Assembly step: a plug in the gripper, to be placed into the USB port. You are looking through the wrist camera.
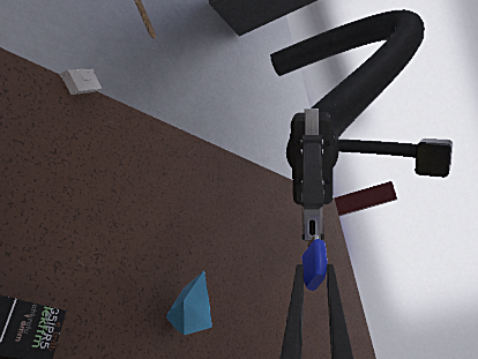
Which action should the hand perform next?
Tilt the plug's rear end 2° left and 13° toward the camera, pivoting on its tip. Roll it 32° counterclockwise, as seen from its rear end. Shift the plug 3.9 mm toward the camera. Then push it straight in.
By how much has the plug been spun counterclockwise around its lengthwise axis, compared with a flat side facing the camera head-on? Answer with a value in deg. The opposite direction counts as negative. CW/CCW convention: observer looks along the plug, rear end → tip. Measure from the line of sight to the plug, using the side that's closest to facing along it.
-34
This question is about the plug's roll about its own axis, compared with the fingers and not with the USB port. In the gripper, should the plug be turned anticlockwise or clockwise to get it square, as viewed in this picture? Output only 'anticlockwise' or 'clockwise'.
anticlockwise
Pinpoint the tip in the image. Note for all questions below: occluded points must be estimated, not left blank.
[312, 240]
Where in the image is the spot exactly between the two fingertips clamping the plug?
[315, 272]
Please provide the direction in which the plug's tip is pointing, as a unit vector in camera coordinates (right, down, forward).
[-0.02, -0.50, 0.87]
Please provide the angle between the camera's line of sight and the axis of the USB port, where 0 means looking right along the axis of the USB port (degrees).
24°
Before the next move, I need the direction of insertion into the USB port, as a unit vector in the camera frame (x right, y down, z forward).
[0.02, -0.29, 0.96]
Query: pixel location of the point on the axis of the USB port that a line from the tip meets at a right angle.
[312, 233]
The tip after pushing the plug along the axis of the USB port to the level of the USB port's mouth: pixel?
[312, 234]
